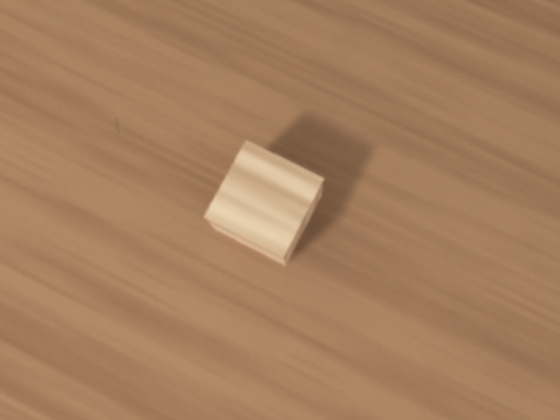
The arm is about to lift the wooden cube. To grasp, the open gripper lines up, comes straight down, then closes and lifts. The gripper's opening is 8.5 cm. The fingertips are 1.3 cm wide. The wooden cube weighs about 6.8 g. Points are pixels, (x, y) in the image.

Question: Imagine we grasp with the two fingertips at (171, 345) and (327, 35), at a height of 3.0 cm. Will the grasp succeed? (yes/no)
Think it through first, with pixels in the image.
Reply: Way in: clear.
Between the pads: nothing. They close 0.7 cm short of it.
Answer: no
